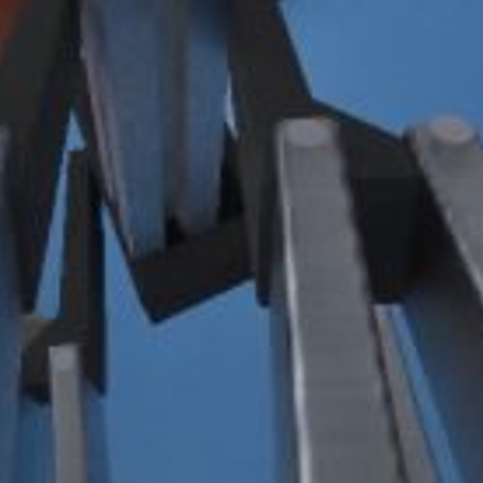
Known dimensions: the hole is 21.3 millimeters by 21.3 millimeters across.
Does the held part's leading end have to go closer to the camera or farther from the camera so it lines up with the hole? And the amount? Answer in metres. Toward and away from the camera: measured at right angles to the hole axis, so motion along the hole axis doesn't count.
Farther, 0.0012 m
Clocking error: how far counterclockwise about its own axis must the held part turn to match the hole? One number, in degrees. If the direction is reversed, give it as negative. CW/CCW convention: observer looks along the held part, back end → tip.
0
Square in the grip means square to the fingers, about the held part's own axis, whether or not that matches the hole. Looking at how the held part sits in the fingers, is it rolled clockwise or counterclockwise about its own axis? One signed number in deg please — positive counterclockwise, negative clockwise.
21
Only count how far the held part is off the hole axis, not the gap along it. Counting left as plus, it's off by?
7.9 mm
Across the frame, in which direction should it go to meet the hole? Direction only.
right
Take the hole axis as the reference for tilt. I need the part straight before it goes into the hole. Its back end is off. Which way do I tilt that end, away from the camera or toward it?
Toward the camera.
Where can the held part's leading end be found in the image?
x=159, y=202
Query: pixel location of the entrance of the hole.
x=190, y=188
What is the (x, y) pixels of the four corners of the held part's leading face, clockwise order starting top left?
x=104, y=180, x=183, y=150, x=216, y=225, x=133, y=260
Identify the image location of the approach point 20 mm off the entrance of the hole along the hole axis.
x=181, y=154
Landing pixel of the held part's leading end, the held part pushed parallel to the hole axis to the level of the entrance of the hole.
x=160, y=205
